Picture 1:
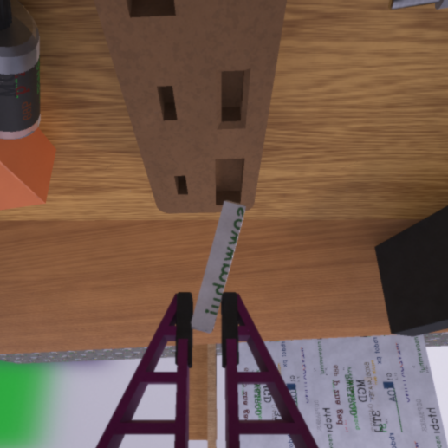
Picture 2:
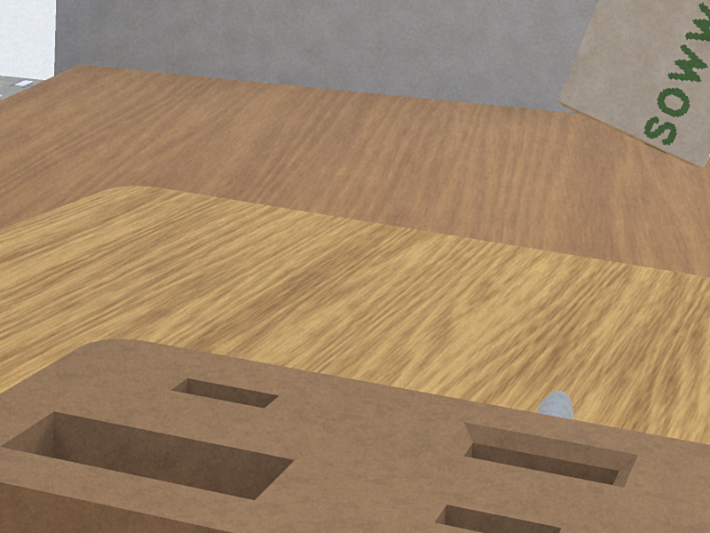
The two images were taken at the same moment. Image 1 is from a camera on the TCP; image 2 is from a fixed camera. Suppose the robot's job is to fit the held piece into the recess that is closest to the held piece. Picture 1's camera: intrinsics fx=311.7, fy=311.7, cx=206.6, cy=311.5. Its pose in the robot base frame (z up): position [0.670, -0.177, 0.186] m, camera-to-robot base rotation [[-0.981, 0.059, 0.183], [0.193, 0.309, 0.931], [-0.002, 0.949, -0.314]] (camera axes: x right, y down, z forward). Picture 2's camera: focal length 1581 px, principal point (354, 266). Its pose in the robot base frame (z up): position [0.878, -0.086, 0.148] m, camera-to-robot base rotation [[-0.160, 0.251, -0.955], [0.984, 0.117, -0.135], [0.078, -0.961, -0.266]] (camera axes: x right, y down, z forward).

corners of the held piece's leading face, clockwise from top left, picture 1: (226, 200), (244, 204), (240, 221), (225, 217)
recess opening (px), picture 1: (232, 101)
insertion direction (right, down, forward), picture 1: [0.00, -0.95, 0.31]
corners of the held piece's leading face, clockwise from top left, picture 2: (576, 88), (707, 147), (696, 167), (563, 106)
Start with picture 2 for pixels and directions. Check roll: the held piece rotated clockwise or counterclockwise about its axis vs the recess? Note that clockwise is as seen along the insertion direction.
clockwise
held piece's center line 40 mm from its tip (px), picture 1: (205, 316)
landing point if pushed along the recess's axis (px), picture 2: (592, 463)
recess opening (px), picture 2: (540, 453)
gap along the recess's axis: 45 mm
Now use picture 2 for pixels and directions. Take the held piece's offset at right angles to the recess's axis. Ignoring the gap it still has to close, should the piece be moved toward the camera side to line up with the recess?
No
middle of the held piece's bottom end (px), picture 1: (234, 211)
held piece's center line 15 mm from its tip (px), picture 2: (681, 23)
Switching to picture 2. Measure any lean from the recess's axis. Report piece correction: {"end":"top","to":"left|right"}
{"end":"top","to":"left"}
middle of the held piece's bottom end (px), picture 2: (635, 127)
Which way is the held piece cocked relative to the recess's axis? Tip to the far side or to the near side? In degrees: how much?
far side, 18.7°
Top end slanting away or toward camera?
toward
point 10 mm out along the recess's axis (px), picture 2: (548, 383)
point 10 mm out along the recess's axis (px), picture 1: (232, 121)
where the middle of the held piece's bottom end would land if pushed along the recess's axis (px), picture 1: (231, 118)
